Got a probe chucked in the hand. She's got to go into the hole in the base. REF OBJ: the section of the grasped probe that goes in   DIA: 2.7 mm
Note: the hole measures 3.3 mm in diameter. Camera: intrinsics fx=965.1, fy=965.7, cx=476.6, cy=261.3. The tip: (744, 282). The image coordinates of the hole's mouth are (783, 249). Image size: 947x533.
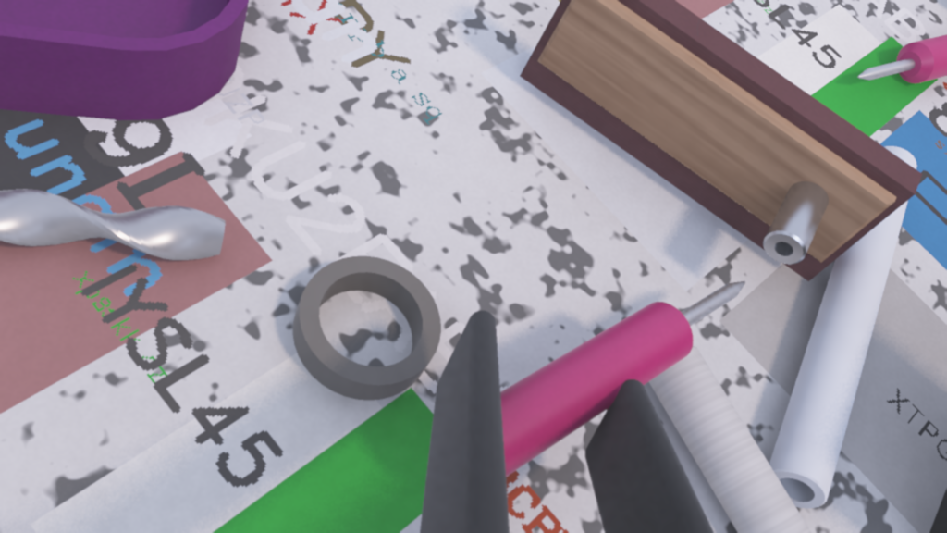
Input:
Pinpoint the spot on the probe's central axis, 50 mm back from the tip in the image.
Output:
(546, 406)

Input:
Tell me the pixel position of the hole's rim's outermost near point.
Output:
(786, 242)

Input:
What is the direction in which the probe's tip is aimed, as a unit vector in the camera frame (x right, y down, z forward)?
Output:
[0.73, -0.34, 0.60]

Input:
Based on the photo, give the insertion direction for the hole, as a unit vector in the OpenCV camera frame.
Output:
[0.49, -0.63, 0.60]

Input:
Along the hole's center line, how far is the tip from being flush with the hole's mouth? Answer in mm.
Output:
7.3 mm

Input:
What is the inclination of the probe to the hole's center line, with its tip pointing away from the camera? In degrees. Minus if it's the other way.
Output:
10

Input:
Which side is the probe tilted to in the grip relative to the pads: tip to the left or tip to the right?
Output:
right

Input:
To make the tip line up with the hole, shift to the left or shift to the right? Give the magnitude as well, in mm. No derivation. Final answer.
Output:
right, 3.5 mm

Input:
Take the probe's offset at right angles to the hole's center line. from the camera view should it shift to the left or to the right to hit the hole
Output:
to the right

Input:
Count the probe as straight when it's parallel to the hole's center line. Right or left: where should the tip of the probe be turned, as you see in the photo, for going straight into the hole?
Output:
left

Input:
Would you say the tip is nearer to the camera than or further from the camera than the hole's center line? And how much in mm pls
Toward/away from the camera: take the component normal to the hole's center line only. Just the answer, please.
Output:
further, 4.0 mm

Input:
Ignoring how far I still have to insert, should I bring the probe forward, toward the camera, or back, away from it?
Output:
I should bring it forward.
